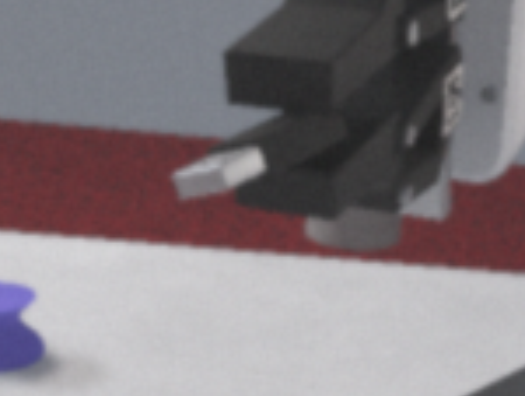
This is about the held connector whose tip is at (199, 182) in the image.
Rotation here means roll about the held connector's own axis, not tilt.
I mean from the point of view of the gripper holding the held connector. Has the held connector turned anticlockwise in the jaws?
no

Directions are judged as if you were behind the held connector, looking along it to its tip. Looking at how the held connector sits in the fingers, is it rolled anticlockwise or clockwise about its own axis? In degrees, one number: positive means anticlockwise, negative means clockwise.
-20

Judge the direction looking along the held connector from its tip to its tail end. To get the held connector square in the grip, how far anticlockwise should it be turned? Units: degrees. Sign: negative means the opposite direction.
-20

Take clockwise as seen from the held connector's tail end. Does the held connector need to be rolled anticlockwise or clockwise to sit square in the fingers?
anticlockwise
